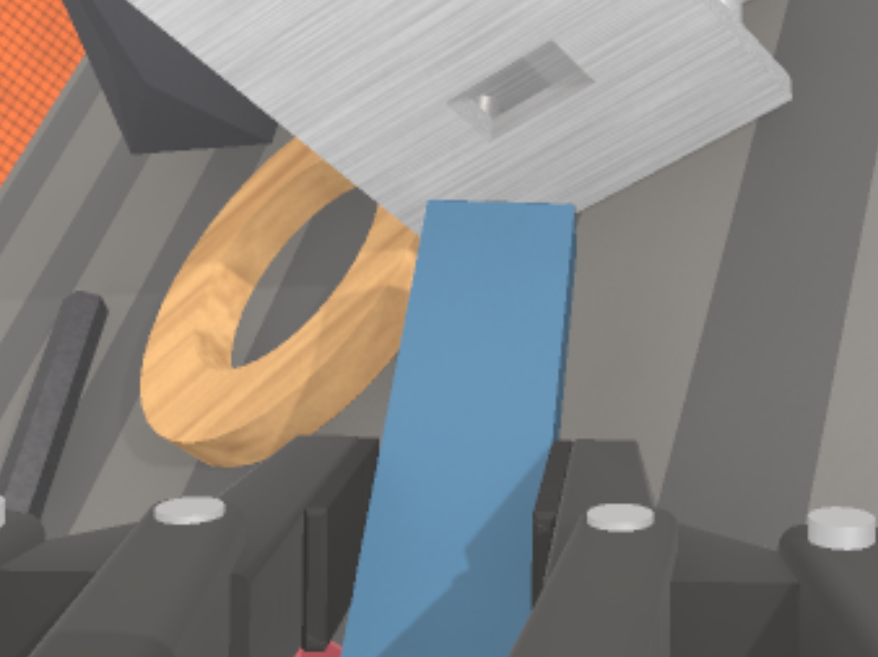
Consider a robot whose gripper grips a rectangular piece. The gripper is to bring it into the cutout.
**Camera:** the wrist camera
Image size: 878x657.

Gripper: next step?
Tilt the rectangular piece's tail end 3° closer to the camera, pivoting on its tip. Twist it 37° counterclockwise, as seen from its tail end. Move the rectangular piece 4.2 mm closer to the camera. Then push it straight in.
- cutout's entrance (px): (519, 92)
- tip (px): (504, 220)
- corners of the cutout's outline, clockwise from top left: (445, 102), (551, 39), (595, 82), (489, 142)
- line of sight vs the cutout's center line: 42°
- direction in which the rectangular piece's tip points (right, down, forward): [0.04, -0.68, 0.73]
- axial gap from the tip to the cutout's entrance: 15.5 mm
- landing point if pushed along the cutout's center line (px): (516, 119)
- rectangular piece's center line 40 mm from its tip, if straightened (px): (463, 564)
